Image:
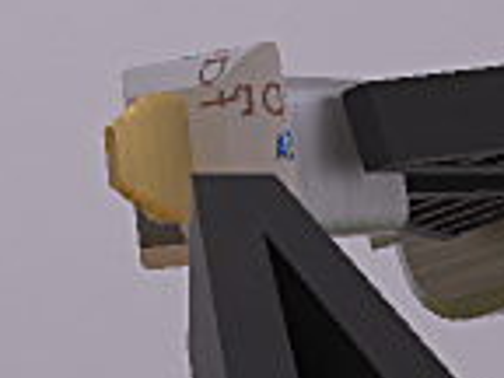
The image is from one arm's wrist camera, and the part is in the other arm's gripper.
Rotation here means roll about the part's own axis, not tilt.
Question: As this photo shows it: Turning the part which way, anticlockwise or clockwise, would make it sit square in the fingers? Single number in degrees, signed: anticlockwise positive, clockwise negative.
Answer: 11
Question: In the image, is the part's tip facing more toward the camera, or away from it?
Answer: Toward
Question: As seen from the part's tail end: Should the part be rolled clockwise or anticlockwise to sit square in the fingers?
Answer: Clockwise
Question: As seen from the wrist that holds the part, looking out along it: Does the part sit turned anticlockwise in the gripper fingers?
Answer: Yes
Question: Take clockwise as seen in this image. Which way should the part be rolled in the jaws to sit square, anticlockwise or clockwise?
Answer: Anticlockwise
